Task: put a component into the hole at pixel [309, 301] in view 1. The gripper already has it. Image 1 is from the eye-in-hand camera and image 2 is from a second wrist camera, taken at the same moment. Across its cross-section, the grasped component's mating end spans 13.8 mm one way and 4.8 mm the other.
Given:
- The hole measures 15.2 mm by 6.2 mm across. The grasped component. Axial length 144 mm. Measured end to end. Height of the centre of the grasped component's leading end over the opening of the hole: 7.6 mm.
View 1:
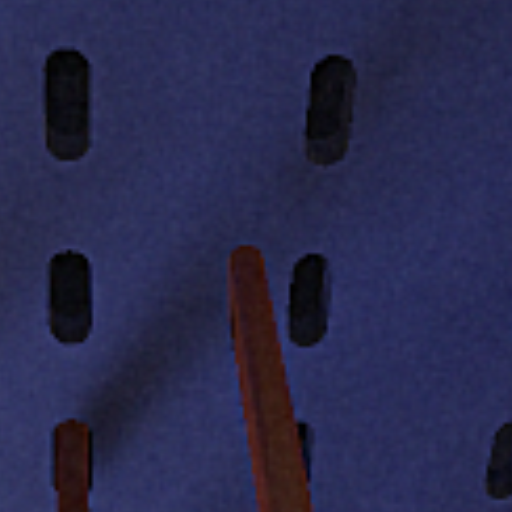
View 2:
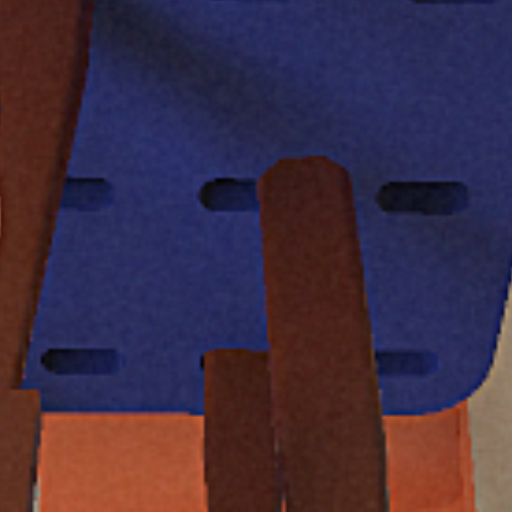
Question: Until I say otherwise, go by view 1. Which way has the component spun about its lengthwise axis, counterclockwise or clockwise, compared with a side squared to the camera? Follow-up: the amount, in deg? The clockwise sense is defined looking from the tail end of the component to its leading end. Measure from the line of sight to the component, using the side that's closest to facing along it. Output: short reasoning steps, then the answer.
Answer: Across its leading end, its midline runs from (233, 277) to (254, 276)
Square to the camera, that would run from (233, 279) to (254, 275)
So it's rolled about 9° clockwise
Answer: 9 deg clockwise

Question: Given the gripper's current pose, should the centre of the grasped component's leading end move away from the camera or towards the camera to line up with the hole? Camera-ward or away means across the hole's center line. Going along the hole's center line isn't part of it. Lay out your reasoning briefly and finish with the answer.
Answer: View 1: leading end at (243, 277), hole at (309, 301)
View 2: leading end at (302, 165), hole at (246, 195)
Let g be the gap along the axis, d the offset away from view 1's camera, and s the offset to the right in view 1
s ≈ -8.6 mm
In view 1 it looks -5.3 mm out along the axis: 0.52 g + 0.86 d + 0.03 s = -5.3
In view 2 it looks 8.5 mm across the axis (right is positive): -0.98 d + 0.21 s = 8.5
Solving: g = 7.7 mm, d = -10.5 mm
Answer: Away

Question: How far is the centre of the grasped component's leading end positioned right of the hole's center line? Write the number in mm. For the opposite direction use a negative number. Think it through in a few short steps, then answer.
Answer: Leading end at (243, 277), hole at (309, 301)
Gap along the axis ≈ 7.6 mm
Pushed straight in, it lands at (239, 249)
Its miss has a component of 59.3 px left
Scale that way ≈ 6.93 px/mm
Offset = 59.3 / 6.93 = 8.6 mm
Answer: -8.6
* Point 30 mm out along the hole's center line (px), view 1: (335, 419)
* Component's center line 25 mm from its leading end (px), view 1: (260, 373)
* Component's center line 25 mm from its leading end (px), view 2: (313, 273)
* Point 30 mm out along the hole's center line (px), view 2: (249, 322)
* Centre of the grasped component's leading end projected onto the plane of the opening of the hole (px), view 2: (300, 135)

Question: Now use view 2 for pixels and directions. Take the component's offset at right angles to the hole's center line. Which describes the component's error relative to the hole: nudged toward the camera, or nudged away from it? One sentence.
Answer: It's nudged toward the camera.

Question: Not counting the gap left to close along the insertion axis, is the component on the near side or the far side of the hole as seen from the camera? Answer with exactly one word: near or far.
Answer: near
